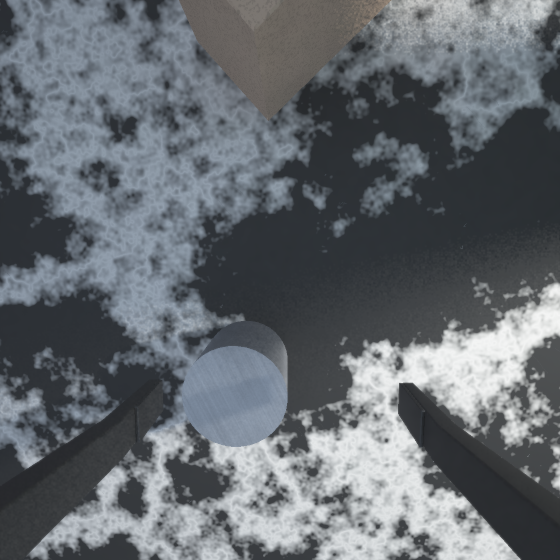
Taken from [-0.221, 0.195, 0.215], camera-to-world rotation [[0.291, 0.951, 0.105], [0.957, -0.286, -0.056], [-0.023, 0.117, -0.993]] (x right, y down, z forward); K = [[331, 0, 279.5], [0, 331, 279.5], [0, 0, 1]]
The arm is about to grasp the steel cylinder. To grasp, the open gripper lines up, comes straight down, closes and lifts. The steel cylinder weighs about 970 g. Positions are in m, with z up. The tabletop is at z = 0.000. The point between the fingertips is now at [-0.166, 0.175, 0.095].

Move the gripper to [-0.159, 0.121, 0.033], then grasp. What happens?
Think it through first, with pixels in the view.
Open fingertips: [119, 380] and [272, 382]
Their height above the table: 0.033 m
Way in: a finger hits the steel cylinder at [271, 387].
Answer: A finger hits the steel cylinder on the way in.

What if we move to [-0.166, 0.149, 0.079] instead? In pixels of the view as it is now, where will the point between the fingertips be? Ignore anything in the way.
[222, 394]

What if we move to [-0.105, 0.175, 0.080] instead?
[320, 503]
